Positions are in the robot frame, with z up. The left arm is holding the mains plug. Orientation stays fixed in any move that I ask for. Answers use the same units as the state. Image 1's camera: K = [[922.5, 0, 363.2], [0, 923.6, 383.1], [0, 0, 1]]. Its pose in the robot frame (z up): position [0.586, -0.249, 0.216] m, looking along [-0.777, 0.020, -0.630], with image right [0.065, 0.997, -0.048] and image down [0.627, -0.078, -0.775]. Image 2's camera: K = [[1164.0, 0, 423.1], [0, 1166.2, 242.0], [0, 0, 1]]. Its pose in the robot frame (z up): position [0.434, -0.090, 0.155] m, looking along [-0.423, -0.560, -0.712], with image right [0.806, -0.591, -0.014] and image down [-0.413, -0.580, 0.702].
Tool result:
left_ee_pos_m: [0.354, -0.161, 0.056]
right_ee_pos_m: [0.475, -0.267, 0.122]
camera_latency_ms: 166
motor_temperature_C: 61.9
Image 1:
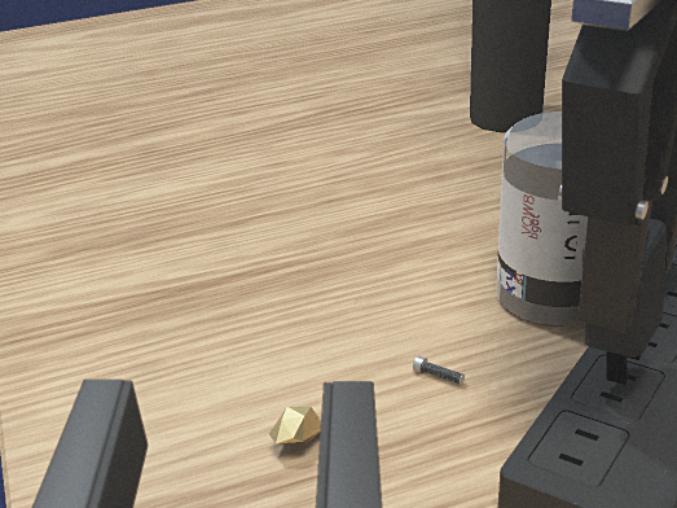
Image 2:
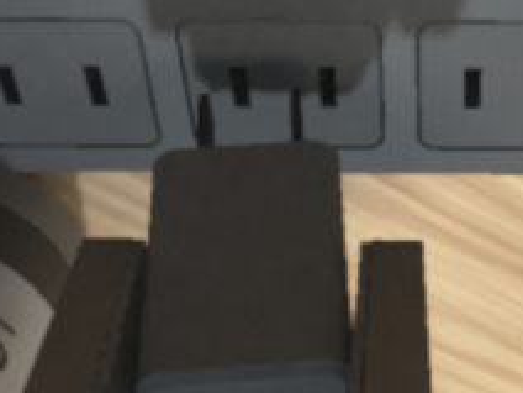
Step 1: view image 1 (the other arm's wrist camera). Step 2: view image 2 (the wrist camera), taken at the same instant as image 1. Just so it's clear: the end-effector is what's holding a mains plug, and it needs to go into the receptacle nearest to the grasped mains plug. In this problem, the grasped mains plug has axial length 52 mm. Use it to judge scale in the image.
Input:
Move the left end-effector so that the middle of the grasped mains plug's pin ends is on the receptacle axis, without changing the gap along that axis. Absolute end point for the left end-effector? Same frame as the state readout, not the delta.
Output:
[0.358, -0.163, 0.056]
